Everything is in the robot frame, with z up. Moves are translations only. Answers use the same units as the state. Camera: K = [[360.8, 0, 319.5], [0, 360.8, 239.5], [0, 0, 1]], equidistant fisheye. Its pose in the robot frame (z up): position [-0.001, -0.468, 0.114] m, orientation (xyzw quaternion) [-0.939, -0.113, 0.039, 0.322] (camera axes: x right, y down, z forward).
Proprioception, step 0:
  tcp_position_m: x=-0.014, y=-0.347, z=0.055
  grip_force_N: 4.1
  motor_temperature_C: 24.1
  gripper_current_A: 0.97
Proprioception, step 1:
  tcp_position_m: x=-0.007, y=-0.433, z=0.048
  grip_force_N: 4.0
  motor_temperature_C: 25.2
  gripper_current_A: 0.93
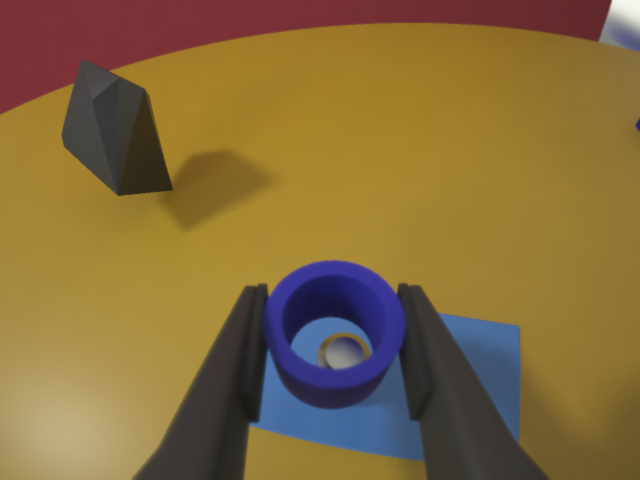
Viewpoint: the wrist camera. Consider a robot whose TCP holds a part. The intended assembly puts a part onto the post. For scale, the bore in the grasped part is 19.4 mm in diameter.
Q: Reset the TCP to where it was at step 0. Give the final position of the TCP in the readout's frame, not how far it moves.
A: x=-0.014, y=-0.347, z=0.055
